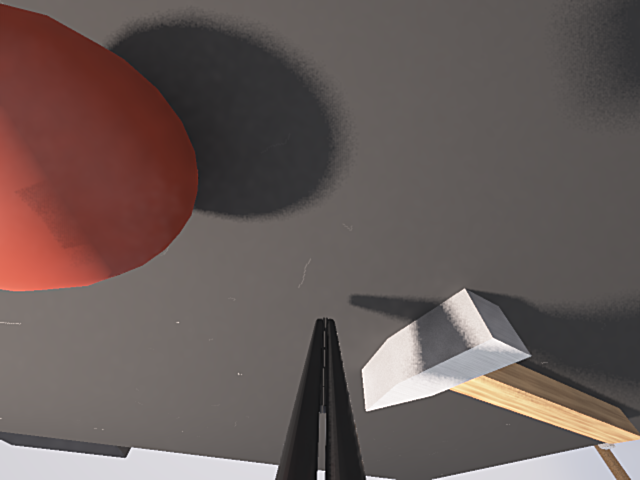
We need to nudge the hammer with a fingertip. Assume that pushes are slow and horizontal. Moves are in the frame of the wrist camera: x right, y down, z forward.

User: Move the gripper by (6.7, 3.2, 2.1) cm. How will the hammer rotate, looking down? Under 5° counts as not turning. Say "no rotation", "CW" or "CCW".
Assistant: no rotation
